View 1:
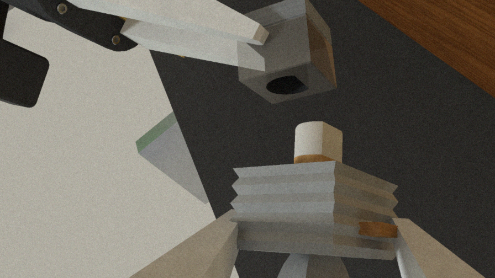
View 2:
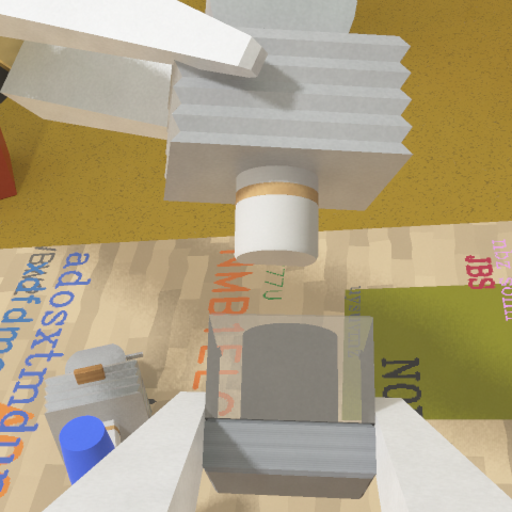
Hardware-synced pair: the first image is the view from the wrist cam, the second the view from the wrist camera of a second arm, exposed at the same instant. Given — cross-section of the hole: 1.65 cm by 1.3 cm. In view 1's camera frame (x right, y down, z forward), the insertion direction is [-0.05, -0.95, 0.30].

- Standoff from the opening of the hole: 18.8 mm
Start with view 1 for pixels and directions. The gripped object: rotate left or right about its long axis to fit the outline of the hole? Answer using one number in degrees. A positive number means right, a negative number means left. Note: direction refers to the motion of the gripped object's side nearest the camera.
10
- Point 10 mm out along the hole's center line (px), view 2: (290, 283)
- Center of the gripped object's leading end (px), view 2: (275, 259)
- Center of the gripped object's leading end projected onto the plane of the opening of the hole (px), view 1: (315, 75)
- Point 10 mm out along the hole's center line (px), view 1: (291, 111)
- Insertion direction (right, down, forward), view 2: [-0.06, 0.93, -0.36]
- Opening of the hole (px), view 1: (289, 85)
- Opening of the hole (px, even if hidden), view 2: (289, 337)
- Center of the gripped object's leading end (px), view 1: (320, 127)
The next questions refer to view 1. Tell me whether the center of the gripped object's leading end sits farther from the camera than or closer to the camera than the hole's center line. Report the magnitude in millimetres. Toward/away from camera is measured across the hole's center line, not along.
6.3 mm closer
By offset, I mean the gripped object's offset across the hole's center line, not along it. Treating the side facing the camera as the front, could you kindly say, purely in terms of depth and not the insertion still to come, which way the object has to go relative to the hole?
Toward the back
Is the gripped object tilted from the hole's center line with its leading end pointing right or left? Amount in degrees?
7° right
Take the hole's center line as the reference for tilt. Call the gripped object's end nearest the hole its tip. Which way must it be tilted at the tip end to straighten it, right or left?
left
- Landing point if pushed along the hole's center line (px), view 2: (274, 353)
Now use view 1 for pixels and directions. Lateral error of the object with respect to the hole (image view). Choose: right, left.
Right
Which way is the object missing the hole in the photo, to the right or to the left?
It's missing it to the right.
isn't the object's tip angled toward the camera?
yes
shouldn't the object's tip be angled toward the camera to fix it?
no
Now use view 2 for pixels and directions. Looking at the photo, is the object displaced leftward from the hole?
Yes
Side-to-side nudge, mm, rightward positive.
2.8 mm
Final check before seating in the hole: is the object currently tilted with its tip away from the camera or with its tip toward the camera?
It is tilted with its tip 8° away from the camera.
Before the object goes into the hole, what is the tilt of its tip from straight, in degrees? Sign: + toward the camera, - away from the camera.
-8°
